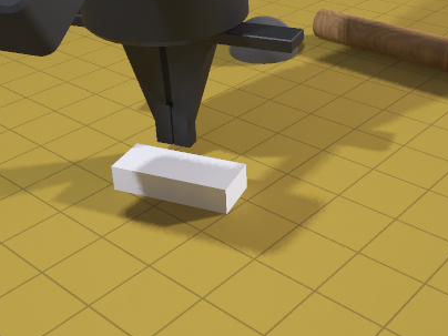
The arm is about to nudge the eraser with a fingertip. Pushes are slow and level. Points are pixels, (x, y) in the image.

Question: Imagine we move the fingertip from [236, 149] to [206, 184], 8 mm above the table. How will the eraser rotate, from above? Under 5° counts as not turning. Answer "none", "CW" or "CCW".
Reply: CW
